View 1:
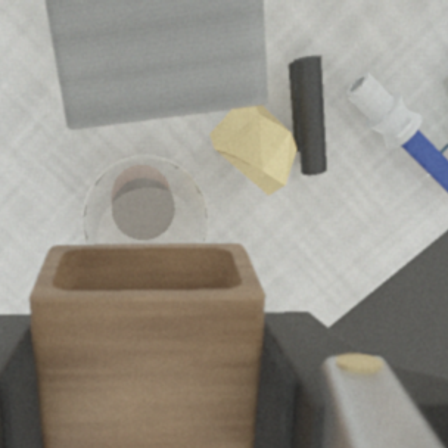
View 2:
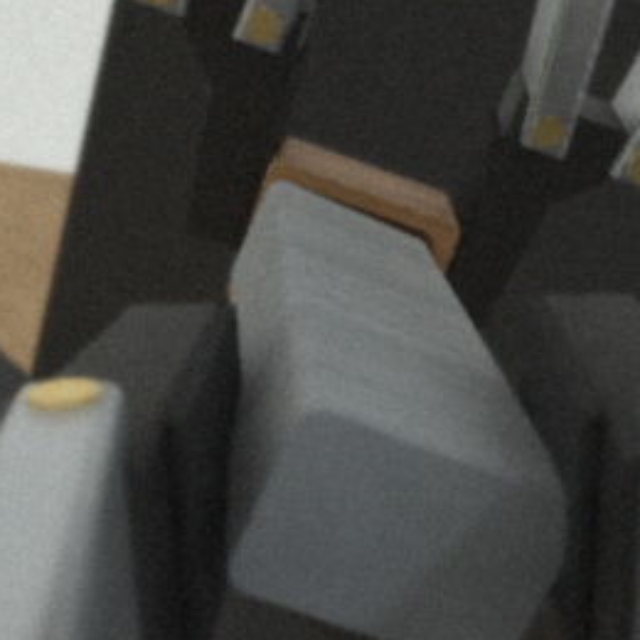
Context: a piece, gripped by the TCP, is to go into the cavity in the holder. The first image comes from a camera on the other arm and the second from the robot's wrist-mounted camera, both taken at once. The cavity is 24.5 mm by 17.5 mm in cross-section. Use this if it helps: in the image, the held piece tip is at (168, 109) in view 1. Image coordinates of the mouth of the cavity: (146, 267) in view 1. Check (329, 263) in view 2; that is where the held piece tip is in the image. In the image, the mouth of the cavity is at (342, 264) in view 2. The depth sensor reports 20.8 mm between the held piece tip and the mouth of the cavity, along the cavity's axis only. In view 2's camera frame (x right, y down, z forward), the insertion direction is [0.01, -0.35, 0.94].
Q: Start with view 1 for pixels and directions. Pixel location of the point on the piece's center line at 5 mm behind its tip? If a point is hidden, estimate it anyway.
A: (163, 62)
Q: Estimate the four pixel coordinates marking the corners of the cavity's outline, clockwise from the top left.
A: (63, 248), (229, 247), (245, 289), (49, 291)
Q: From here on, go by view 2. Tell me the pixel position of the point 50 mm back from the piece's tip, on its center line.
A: (371, 415)
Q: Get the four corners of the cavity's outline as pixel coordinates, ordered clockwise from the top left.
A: (282, 180), (441, 237), (400, 344), (245, 291)
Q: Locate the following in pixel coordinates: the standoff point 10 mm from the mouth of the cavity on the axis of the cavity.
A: (340, 280)
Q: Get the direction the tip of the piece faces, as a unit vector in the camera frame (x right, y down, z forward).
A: [-0.10, -0.39, 0.91]
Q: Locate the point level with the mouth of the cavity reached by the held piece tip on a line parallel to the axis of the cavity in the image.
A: (334, 232)
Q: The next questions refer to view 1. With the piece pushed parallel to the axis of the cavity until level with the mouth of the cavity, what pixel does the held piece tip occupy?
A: (167, 277)
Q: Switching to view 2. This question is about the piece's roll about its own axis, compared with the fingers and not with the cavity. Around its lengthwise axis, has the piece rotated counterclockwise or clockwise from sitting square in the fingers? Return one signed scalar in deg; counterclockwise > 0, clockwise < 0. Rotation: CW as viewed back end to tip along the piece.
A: -26
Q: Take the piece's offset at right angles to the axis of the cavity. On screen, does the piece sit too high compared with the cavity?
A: Yes
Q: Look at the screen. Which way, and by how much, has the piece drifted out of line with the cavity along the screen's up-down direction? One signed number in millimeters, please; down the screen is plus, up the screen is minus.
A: -5 mm
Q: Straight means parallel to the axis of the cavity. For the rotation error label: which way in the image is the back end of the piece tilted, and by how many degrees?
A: Right, 6°
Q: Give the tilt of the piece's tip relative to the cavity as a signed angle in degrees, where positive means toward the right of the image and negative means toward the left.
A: -6°
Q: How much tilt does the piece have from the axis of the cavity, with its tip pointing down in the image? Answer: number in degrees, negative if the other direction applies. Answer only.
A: -3
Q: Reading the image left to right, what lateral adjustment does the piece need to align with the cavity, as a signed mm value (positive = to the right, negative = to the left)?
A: +1 mm
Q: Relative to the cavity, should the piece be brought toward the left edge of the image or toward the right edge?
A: It should be brought toward the right edge.
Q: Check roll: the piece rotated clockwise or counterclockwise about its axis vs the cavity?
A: Clockwise
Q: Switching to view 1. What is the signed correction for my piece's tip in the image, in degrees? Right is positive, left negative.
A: -7°
